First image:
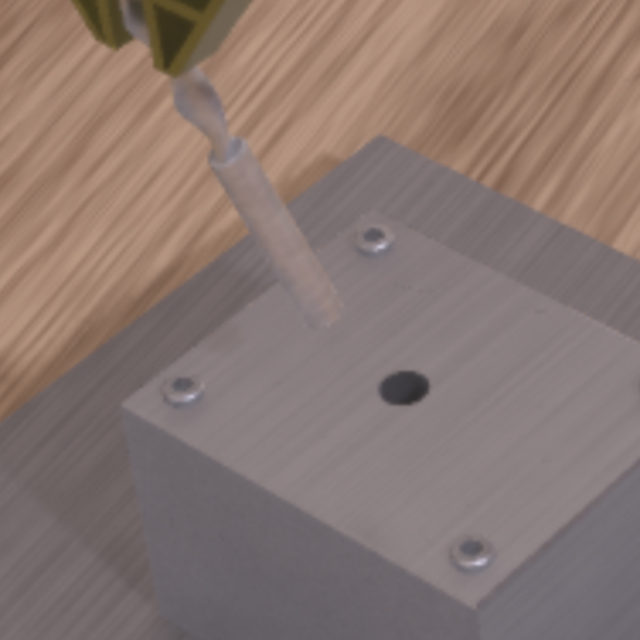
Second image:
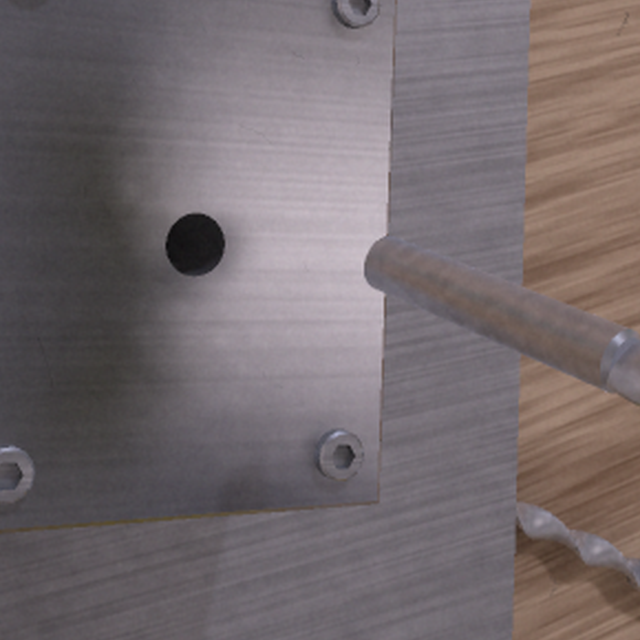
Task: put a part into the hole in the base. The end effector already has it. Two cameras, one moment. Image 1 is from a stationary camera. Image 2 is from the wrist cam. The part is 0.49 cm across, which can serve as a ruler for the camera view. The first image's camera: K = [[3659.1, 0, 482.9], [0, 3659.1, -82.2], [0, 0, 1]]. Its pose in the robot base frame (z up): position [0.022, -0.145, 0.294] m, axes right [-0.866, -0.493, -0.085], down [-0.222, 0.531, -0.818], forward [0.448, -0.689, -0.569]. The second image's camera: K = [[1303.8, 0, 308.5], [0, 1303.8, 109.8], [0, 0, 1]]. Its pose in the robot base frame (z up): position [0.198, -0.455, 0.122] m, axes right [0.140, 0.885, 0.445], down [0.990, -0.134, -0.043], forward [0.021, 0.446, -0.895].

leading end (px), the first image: x=325, y=316
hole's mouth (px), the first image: x=404, y=388
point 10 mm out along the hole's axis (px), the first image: x=395, y=324
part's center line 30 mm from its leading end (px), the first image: x=214, y=129
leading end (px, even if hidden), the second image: x=381, y=261
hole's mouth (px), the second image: x=195, y=244
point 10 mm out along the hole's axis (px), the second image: x=236, y=250
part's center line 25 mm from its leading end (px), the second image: x=605, y=354
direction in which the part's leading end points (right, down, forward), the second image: [-0.61, -0.18, 0.77]
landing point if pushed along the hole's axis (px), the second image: x=290, y=250
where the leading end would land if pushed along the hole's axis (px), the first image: x=343, y=435

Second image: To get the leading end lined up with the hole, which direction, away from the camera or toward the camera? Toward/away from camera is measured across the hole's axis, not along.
toward

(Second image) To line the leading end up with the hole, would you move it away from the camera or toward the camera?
toward

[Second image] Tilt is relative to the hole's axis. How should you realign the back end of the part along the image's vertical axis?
Tilt it up

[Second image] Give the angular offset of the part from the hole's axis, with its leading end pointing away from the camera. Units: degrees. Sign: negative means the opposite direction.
-14.2

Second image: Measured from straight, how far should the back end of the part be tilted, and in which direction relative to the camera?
14.2°, toward the camera
